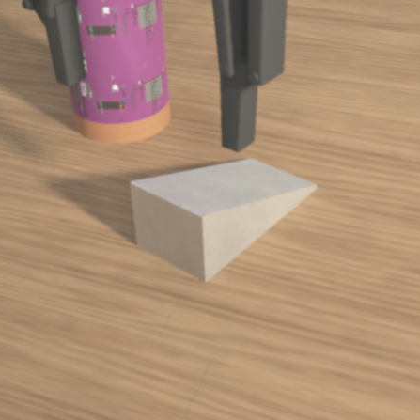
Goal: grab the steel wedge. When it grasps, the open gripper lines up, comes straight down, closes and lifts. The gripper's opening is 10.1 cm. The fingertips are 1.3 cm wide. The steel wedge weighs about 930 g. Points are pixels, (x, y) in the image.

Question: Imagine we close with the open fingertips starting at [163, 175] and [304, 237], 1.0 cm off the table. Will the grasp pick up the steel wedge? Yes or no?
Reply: Yes
